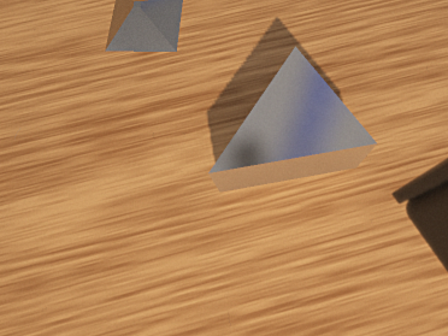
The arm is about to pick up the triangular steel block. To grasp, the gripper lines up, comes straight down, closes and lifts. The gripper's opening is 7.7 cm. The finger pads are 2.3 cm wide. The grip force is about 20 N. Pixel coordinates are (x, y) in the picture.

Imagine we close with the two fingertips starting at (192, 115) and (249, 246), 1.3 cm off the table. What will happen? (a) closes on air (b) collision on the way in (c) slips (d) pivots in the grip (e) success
c
